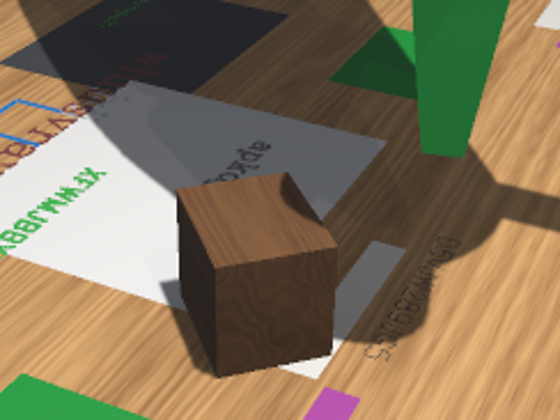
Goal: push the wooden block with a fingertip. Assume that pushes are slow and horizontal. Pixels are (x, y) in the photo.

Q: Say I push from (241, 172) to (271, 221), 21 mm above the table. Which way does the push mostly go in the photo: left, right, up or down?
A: down

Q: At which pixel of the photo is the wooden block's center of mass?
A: (253, 271)

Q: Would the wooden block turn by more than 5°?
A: Yes.
